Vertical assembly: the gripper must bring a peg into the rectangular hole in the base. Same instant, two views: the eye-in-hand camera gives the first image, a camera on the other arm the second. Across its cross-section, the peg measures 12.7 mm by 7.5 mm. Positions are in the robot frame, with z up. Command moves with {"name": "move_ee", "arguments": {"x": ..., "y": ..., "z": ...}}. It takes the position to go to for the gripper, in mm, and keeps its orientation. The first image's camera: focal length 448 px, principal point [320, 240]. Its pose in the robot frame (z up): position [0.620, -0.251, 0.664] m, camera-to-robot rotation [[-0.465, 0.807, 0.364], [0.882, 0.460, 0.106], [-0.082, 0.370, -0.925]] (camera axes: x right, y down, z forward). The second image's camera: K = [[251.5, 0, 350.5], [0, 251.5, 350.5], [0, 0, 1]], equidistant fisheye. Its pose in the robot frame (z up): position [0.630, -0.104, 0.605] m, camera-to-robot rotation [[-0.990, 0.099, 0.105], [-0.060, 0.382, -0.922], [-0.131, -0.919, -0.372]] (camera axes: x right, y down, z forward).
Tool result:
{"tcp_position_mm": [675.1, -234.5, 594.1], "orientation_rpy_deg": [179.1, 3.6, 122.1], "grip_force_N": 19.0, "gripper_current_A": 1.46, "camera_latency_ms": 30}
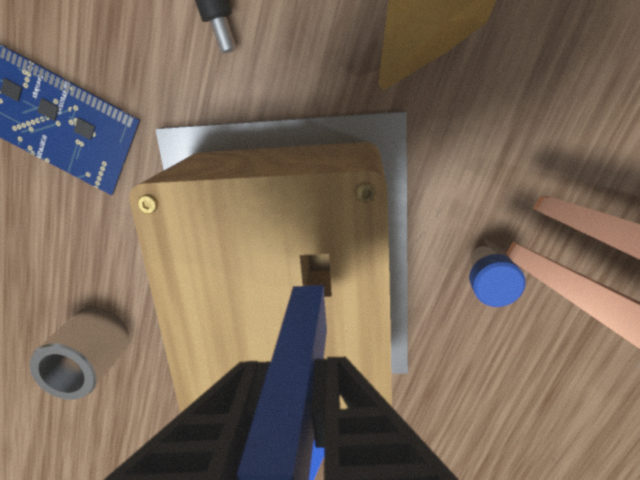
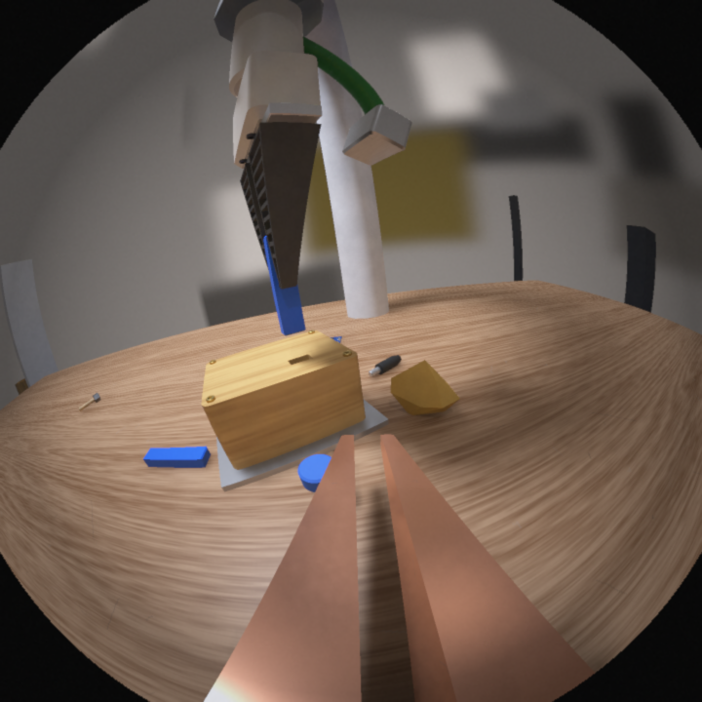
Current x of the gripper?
675.1
